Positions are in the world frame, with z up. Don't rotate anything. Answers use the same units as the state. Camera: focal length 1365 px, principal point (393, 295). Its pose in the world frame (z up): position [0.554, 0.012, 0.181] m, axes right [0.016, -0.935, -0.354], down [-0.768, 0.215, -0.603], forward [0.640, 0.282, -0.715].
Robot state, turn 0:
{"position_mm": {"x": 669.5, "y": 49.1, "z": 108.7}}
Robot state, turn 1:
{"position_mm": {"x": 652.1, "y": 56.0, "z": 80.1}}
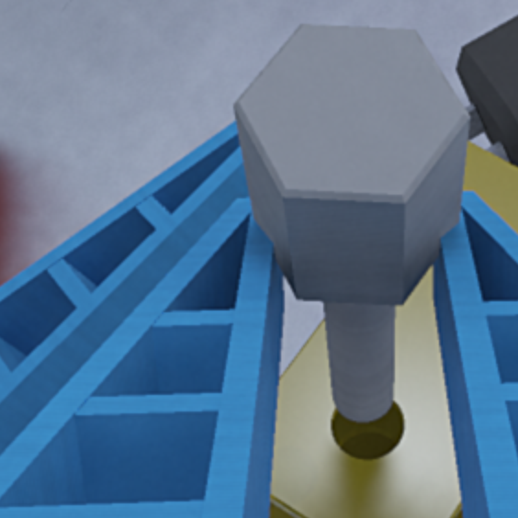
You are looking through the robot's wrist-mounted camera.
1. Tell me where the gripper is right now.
{"x": 652.1, "y": 56.0, "z": 80.1}
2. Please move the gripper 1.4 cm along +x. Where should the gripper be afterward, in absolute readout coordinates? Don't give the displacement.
{"x": 666.1, "y": 56.0, "z": 80.1}
